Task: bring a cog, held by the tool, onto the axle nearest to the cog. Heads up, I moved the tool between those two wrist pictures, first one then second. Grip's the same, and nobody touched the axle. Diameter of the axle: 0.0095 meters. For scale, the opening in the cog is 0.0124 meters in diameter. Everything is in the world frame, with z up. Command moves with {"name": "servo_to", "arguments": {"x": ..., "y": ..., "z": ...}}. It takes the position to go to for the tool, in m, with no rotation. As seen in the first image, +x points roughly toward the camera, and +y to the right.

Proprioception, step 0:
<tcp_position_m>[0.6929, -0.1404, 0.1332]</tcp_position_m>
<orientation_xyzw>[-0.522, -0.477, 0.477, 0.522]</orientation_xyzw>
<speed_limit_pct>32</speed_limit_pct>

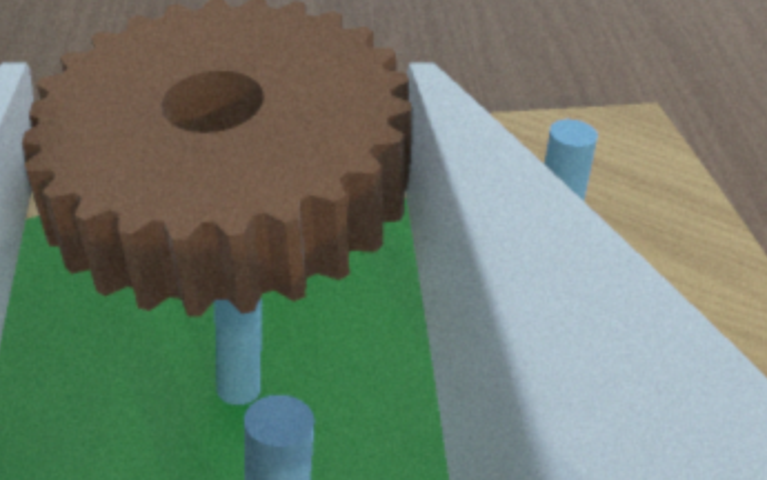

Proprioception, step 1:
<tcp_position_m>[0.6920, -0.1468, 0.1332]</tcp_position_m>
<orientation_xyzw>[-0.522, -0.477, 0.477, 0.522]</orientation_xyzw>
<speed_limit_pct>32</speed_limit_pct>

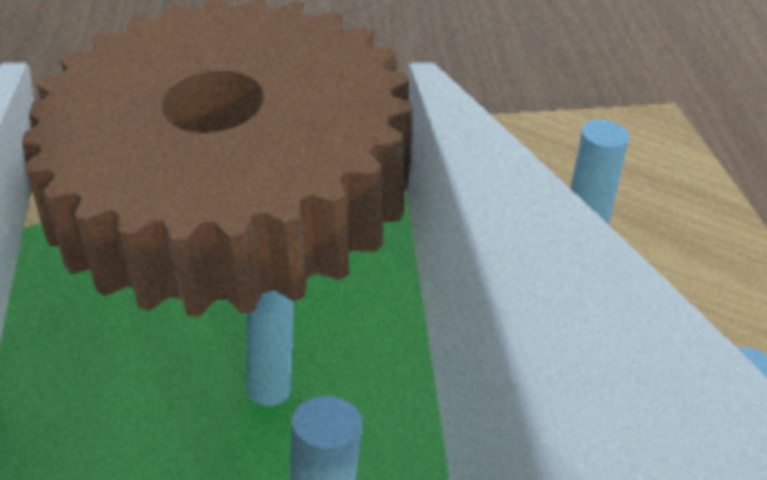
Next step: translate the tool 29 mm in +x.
{"name": "servo_to", "arguments": {"x": 0.7210, "y": -0.1468, "z": 0.1332}}
